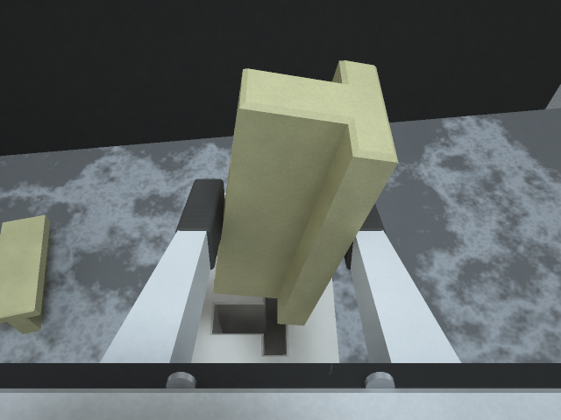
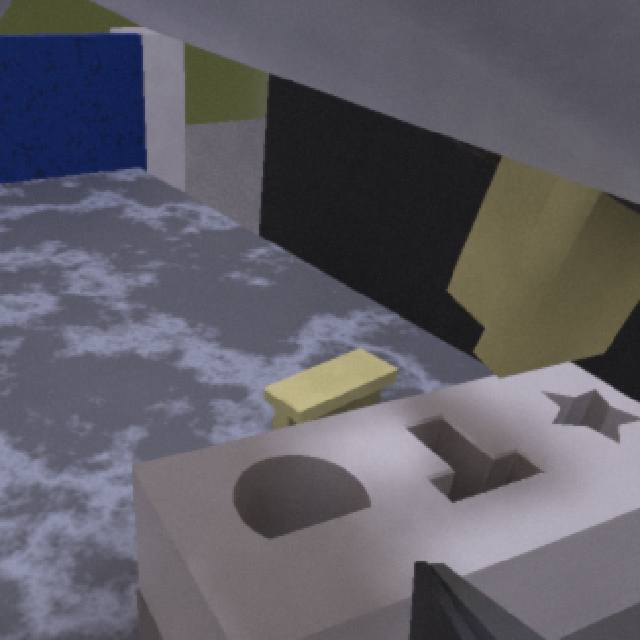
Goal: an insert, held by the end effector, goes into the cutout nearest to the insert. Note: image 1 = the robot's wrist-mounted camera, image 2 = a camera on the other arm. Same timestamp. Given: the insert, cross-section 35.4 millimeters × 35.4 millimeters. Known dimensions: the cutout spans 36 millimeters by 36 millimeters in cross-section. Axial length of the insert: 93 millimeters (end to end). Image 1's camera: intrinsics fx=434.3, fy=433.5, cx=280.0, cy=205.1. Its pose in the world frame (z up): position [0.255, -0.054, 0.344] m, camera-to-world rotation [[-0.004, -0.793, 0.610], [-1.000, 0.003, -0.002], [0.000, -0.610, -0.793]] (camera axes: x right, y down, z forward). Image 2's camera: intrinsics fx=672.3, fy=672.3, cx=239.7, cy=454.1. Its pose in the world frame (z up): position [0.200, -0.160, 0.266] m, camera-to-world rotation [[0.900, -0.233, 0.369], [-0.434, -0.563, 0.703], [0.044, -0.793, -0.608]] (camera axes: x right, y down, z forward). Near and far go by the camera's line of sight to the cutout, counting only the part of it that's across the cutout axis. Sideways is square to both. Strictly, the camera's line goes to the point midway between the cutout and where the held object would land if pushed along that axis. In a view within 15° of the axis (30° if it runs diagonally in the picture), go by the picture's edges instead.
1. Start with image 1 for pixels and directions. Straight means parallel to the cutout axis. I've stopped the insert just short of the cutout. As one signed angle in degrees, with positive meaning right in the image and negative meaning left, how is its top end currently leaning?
11°
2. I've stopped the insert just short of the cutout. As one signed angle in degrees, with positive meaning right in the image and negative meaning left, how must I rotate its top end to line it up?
-11°
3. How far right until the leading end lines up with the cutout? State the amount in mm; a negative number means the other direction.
-6
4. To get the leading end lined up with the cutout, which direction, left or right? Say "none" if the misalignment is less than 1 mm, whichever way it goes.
Left
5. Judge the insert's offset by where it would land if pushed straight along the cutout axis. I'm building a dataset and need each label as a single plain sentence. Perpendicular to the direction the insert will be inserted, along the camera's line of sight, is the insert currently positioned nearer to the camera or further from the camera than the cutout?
It is positioned nearer to the camera.
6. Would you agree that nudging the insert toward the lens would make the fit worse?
Yes
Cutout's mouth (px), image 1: (249, 317)
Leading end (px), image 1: (258, 281)
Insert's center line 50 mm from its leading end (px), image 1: (282, 206)
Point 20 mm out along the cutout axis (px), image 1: (247, 300)
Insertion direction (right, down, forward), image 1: [0.00, 0.61, 0.79]
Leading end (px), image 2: (506, 327)
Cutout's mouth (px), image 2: (460, 450)
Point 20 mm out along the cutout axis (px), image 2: (476, 397)
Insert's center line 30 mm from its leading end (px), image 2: (559, 222)
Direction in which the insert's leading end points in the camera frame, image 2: [-0.13, 0.68, 0.72]
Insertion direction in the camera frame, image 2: [-0.04, 0.79, 0.61]
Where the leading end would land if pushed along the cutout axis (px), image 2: (462, 466)
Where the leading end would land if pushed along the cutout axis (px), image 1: (262, 326)
